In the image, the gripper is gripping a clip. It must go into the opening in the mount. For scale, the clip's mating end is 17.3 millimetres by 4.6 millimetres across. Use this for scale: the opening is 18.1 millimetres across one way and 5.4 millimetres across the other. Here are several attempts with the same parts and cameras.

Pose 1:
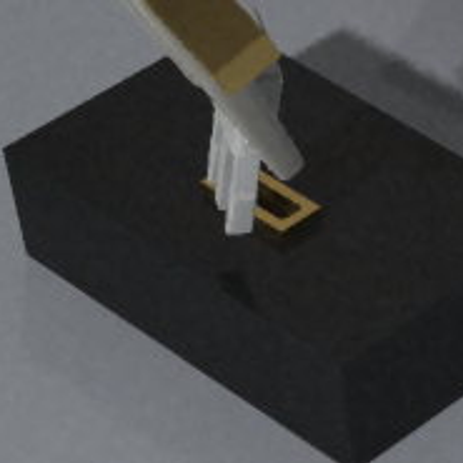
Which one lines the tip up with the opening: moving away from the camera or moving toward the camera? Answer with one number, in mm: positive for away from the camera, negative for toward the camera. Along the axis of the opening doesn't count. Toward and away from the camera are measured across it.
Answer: 12

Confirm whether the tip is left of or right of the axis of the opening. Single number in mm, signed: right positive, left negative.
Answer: -6

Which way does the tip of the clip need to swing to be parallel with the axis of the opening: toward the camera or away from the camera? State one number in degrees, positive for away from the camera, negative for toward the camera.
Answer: -4

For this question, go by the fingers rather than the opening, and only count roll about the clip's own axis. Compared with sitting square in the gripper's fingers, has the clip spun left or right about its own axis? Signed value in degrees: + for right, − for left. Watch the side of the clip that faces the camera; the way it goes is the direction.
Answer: -18
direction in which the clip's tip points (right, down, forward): [-0.23, 0.65, 0.72]

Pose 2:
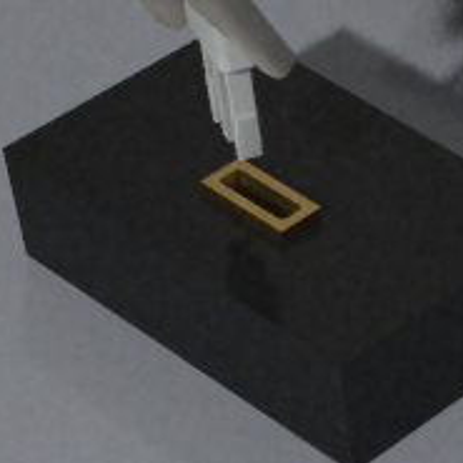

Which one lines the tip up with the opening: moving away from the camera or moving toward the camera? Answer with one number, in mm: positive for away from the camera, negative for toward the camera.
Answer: -1

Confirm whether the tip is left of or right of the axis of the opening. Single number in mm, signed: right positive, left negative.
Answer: -3

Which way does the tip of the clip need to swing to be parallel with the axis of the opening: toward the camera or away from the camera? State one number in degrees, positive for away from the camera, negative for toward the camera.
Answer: 3

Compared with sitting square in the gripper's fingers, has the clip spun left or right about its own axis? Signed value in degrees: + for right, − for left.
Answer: -25
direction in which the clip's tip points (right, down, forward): [0.01, 0.73, 0.69]

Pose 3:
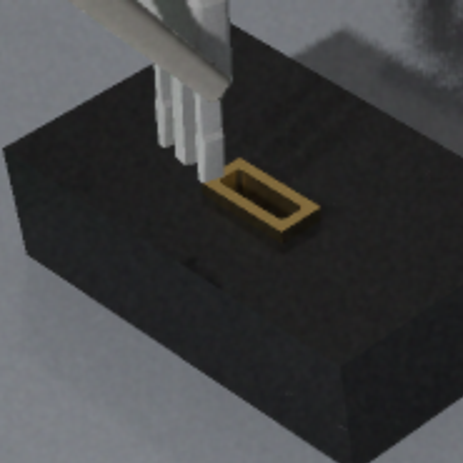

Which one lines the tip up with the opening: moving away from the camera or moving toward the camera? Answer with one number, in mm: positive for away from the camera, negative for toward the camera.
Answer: 3

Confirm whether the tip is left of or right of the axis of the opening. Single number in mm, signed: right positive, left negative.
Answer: -11

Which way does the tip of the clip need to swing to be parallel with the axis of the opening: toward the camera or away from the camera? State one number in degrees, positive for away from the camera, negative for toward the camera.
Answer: 4

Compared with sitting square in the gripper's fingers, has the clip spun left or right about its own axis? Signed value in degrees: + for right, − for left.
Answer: 11
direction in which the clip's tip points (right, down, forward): [-0.09, 0.75, 0.66]

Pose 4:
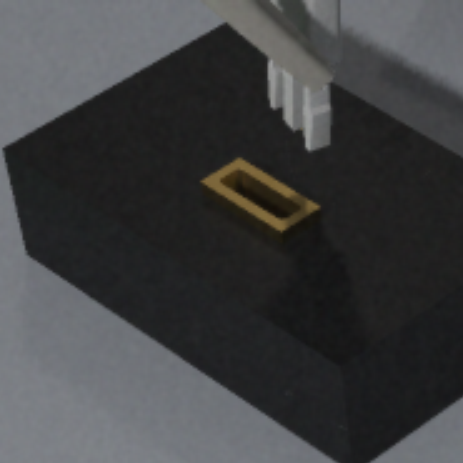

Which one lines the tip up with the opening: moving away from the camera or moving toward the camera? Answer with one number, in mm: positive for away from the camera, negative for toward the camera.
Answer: -5

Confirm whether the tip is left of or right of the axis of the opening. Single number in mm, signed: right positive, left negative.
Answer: 9

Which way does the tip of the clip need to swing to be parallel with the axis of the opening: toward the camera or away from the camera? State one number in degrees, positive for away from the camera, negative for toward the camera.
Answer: -3

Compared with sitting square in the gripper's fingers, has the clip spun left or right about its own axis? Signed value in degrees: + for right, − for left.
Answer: 14
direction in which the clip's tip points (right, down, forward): [-0.10, 0.66, 0.74]

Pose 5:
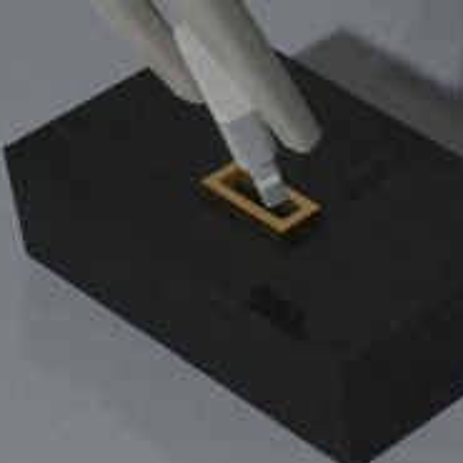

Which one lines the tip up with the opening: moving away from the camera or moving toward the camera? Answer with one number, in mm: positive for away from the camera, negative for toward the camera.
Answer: 10

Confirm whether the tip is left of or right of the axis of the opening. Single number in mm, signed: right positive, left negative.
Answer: 1

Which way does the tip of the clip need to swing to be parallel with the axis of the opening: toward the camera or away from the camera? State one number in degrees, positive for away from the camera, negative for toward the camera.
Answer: -24

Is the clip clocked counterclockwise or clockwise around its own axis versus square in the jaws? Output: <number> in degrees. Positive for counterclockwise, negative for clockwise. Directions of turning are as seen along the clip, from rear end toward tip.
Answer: -28
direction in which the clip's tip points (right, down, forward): [0.04, 0.32, 0.95]

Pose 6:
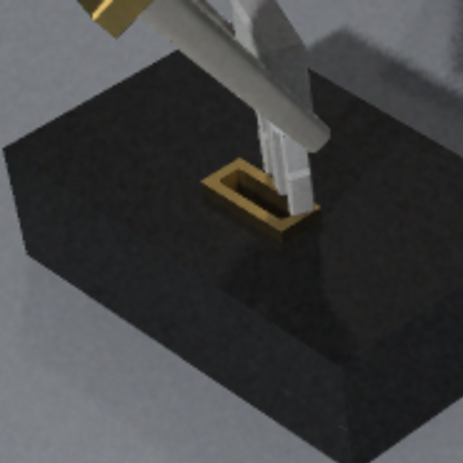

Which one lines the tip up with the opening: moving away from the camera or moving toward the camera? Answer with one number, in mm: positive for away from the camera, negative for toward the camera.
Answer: 0

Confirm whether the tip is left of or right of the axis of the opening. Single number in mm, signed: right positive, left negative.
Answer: 6

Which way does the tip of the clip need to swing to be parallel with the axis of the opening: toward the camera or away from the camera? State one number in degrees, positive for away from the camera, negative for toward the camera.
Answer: 0

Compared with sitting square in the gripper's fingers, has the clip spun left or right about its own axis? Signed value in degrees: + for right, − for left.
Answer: -7
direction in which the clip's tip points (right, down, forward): [-0.01, 0.69, 0.72]

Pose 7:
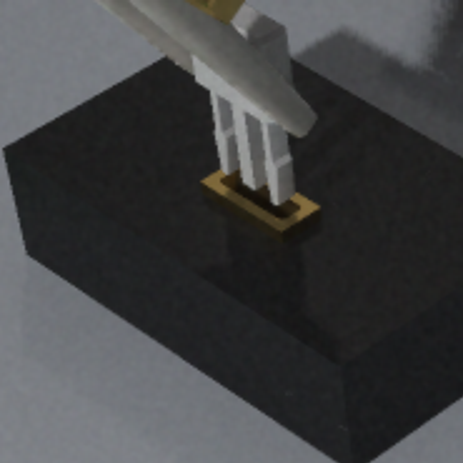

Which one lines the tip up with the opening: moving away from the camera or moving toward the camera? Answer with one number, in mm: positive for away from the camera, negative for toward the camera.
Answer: 0

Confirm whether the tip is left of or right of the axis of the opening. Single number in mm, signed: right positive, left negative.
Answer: 0

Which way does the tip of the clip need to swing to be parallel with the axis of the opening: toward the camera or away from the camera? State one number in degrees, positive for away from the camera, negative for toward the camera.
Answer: 0

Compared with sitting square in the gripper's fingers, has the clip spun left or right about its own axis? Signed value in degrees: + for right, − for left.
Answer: 0
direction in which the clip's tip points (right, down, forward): [-0.01, 0.69, 0.72]

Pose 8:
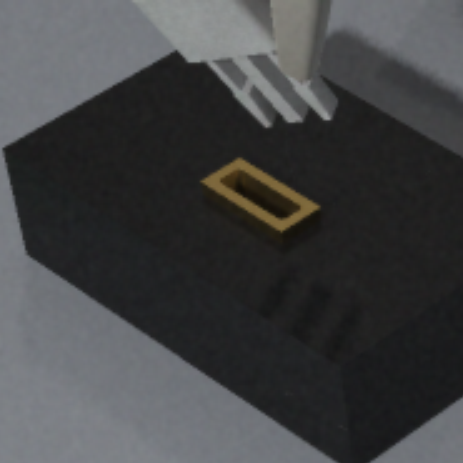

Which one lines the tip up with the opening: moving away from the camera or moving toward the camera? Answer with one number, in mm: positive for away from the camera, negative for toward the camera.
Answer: 2

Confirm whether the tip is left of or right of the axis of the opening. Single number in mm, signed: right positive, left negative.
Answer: 10

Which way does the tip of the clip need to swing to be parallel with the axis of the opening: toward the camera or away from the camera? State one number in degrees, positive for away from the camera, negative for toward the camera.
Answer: -5

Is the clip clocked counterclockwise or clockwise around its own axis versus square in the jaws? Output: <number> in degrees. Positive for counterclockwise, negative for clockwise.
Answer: 16
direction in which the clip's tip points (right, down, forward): [0.43, 0.49, 0.75]
